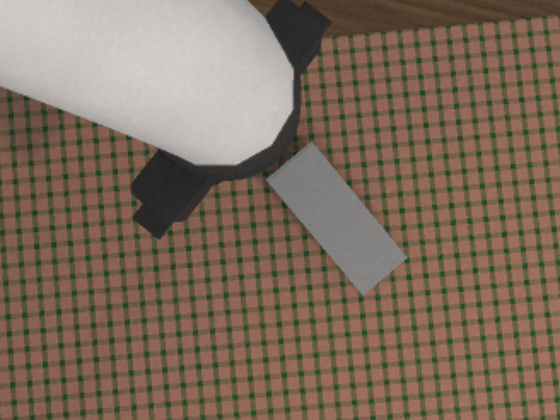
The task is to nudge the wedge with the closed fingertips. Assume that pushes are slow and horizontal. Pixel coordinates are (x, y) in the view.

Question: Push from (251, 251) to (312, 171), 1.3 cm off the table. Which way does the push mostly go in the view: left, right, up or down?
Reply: up

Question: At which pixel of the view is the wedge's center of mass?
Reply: (324, 204)

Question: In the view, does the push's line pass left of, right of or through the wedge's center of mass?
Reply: Left of it

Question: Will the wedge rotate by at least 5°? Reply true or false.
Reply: true
